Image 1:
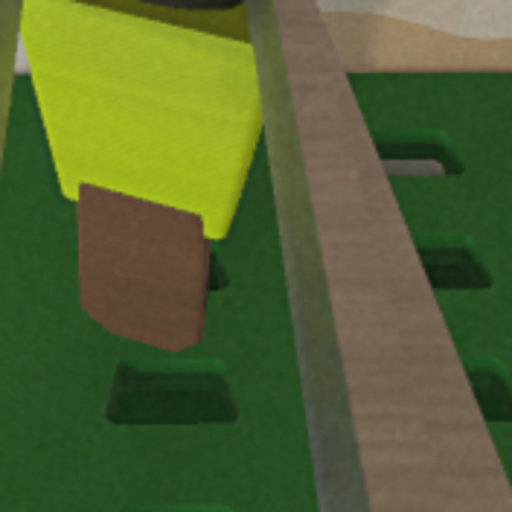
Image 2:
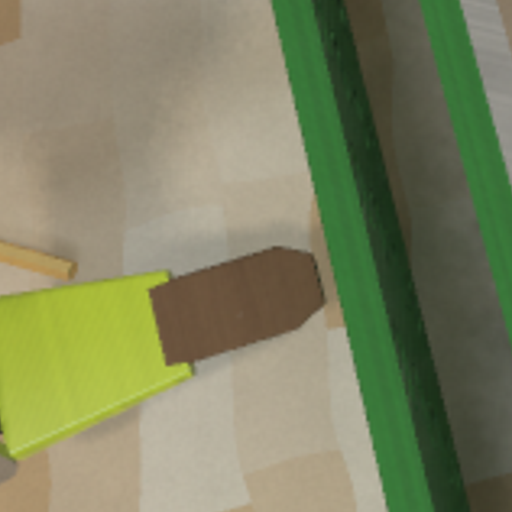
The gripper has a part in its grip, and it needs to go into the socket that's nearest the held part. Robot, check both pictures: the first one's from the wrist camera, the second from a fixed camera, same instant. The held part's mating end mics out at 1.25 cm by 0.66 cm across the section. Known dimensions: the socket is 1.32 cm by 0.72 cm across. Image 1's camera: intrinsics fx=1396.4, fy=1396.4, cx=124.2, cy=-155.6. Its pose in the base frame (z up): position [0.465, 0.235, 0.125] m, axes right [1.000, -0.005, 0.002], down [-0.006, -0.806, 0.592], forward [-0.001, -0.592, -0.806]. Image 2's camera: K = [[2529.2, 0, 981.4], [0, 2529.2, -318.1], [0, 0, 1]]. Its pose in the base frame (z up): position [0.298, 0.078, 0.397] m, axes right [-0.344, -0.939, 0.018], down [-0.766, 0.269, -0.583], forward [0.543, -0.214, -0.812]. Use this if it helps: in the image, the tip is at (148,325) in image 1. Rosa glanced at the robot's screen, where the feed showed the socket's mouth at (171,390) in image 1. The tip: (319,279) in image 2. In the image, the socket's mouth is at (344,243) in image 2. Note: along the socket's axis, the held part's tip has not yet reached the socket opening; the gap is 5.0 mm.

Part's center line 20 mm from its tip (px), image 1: (151,194)
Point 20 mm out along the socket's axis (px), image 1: (174,264)
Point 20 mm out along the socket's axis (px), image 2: (207,287)
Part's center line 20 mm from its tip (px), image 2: (182,322)
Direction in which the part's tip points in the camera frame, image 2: [0.94, -0.26, 0.21]
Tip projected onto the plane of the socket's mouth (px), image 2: (352,268)
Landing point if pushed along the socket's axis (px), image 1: (148,354)
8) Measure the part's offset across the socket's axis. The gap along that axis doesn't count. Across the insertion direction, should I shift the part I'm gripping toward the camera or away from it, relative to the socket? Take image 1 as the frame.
I should shift it toward the camera.
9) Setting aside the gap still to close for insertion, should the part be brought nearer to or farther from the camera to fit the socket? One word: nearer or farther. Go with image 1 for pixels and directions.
nearer
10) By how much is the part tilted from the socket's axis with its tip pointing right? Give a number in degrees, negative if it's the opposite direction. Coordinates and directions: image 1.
0
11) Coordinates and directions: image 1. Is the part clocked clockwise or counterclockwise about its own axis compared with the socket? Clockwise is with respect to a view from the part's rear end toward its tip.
Clockwise
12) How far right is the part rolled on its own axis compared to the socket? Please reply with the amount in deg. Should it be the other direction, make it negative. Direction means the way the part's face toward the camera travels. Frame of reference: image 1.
-19
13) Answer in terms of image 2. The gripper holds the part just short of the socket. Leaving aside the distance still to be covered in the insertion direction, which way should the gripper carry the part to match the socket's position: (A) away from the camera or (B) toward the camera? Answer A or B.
B
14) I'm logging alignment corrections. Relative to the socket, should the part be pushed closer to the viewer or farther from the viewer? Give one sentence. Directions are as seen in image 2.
It should be pushed closer to the viewer.
